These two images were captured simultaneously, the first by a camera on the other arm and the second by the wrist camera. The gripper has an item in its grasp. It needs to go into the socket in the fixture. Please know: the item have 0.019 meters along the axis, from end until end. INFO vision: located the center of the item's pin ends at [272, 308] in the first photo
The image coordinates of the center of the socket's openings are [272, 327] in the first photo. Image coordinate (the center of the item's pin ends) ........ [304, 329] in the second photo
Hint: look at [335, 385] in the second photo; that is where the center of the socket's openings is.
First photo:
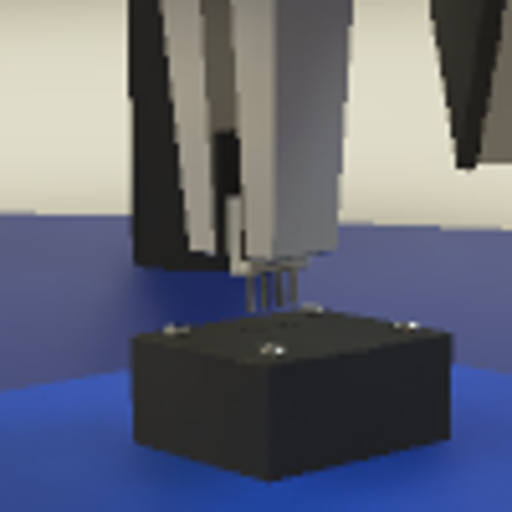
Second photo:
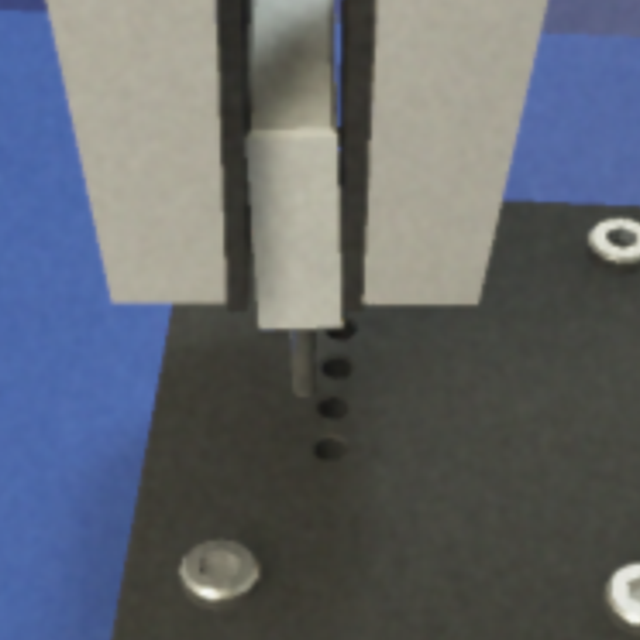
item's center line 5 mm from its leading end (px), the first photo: [271, 279]
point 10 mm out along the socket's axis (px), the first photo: [271, 268]
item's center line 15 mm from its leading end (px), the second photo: [294, 119]
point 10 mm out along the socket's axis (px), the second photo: [339, 256]
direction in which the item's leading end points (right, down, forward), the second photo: [0.05, 0.65, 0.75]
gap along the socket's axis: 2.8 mm
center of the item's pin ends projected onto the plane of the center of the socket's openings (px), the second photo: [304, 363]
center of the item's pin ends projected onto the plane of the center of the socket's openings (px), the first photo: [272, 324]
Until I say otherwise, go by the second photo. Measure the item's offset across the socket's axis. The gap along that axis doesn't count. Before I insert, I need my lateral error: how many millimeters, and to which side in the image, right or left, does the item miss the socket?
1.9 mm, left
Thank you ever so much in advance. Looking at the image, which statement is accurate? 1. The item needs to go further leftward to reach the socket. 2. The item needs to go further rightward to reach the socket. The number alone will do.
2
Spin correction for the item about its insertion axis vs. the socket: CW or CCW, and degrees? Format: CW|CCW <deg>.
CW 4
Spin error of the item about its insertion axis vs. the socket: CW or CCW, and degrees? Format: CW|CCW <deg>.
CCW 4
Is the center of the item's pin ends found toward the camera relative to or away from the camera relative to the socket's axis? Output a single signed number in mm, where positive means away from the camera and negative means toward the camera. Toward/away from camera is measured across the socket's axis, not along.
2.0
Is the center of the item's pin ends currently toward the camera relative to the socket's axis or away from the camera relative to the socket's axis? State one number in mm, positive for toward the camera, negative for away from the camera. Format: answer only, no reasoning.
-2.0
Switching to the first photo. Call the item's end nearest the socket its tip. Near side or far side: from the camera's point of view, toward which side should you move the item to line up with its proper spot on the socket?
Near side
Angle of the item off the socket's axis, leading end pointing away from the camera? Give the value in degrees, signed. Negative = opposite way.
-2
